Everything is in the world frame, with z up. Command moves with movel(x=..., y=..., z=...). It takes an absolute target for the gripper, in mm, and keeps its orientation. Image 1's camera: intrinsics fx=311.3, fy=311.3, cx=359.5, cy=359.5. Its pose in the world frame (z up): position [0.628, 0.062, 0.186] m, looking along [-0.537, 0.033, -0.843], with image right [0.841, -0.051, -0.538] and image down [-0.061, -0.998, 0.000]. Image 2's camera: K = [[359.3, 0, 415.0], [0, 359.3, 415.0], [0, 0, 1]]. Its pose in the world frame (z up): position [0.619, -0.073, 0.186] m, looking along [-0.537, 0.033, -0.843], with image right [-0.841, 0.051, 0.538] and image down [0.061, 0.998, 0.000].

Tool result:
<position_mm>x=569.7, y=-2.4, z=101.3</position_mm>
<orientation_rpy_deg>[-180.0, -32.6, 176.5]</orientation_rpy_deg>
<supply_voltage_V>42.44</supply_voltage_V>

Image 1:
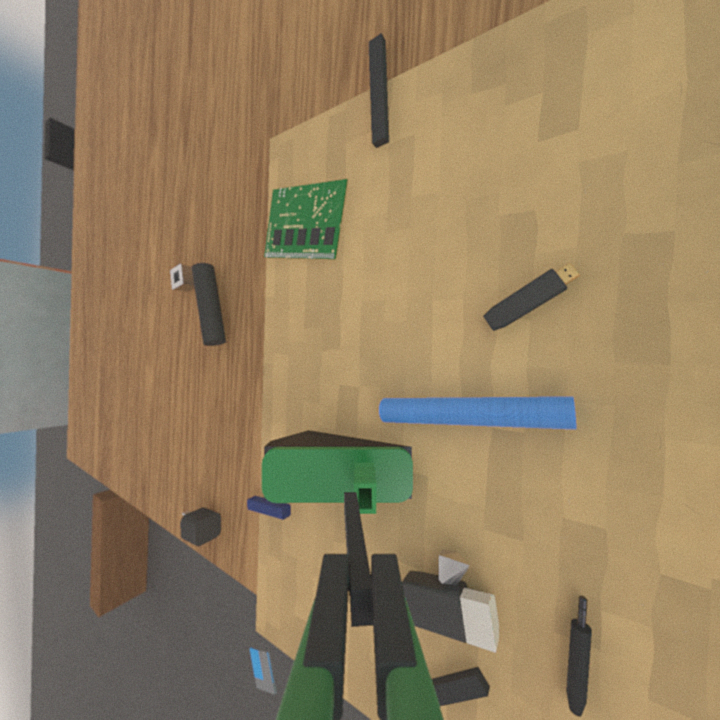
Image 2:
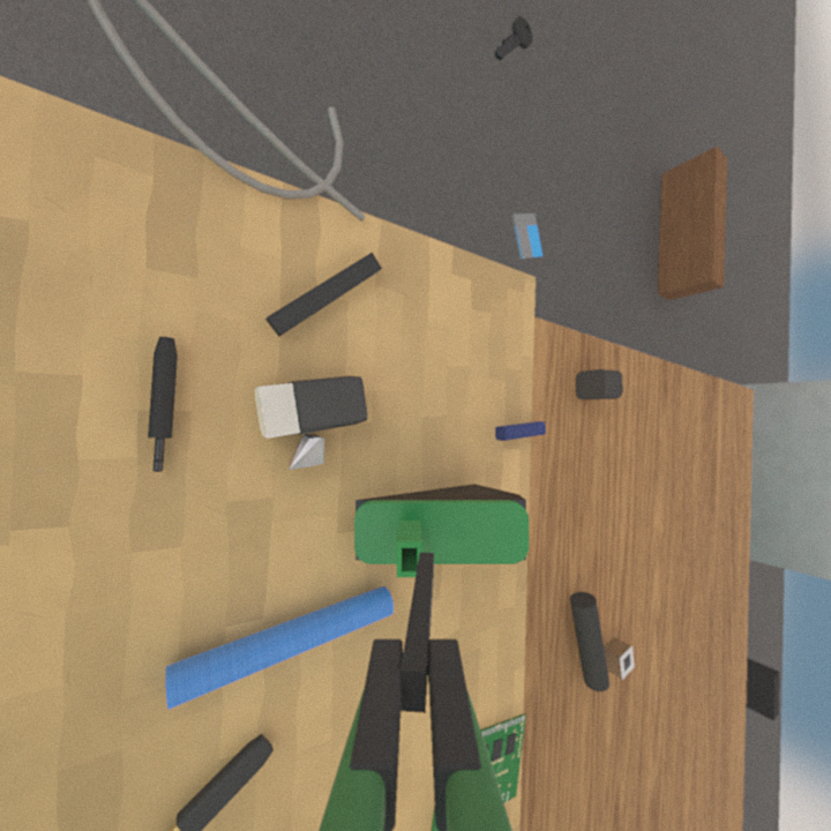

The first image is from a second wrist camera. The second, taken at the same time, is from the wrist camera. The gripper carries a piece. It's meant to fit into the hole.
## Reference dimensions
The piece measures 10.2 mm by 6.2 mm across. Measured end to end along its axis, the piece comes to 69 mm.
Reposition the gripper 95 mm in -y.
movel(x=569.7, y=-97.4, z=101.3)
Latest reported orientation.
[-180.0, -32.6, 176.5]
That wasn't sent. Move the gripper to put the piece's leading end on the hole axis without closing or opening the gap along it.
movel(x=576.1, y=-2.8, z=97.2)
